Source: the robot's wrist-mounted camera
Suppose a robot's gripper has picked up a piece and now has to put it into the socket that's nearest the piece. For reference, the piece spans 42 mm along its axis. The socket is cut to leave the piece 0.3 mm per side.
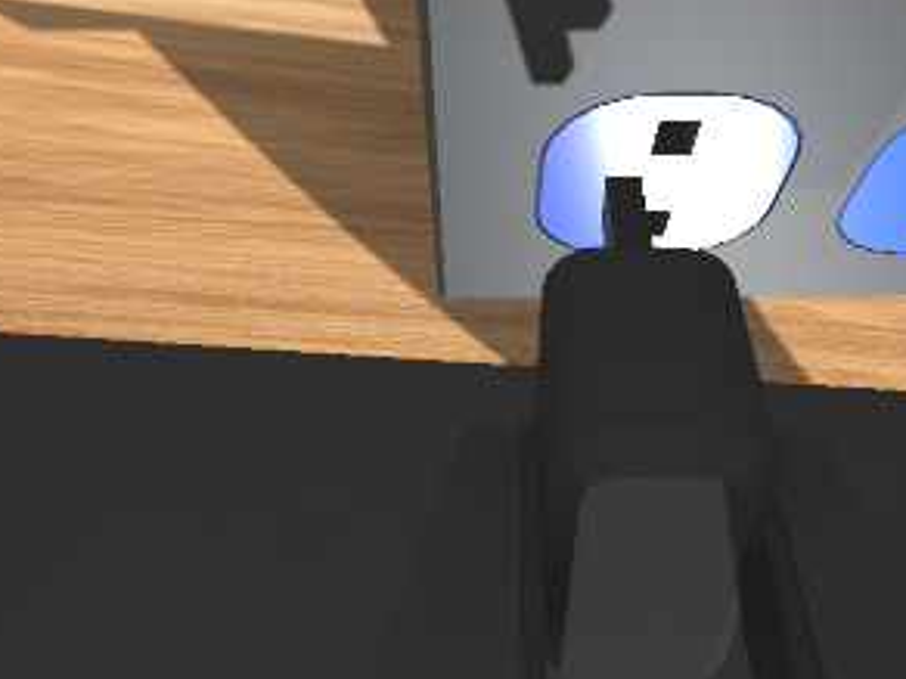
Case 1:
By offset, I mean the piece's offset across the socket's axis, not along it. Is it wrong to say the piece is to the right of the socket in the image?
Yes

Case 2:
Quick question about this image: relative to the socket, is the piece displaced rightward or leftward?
It's displaced leftward.

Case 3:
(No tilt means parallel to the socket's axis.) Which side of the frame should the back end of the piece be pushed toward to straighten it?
Left

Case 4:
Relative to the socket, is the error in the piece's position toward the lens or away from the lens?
Toward the lens

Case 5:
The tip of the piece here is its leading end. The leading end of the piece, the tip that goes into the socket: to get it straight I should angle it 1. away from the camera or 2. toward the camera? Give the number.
2

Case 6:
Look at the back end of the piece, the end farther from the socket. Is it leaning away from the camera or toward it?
Toward it

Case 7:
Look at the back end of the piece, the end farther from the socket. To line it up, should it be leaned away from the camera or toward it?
Away
